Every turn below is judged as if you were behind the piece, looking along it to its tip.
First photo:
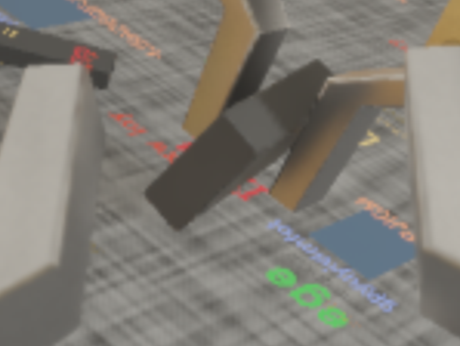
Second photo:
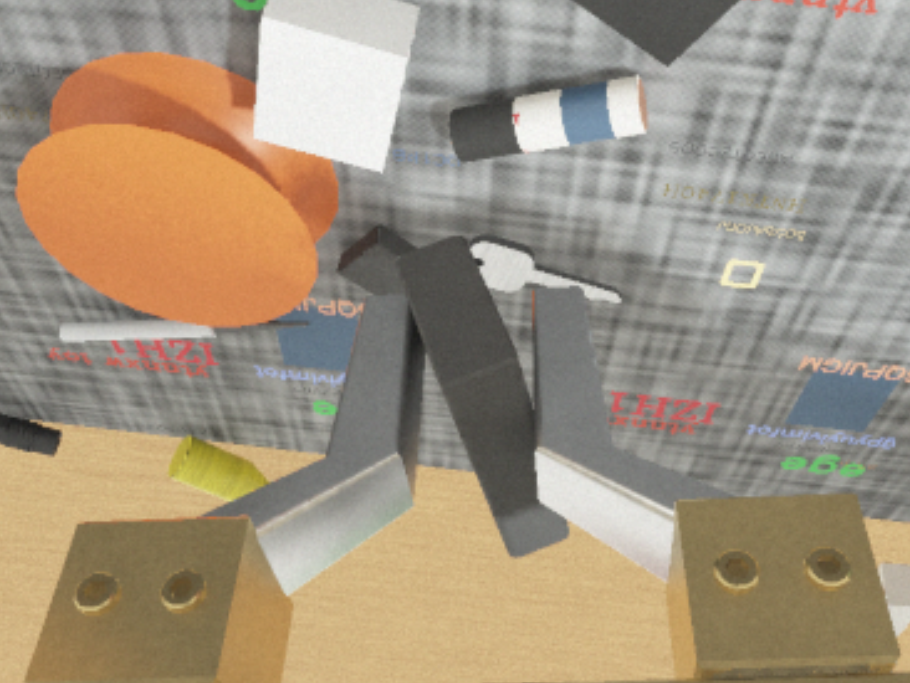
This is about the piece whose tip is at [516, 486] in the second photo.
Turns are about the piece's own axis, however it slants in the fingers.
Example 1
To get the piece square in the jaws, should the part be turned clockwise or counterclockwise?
clockwise
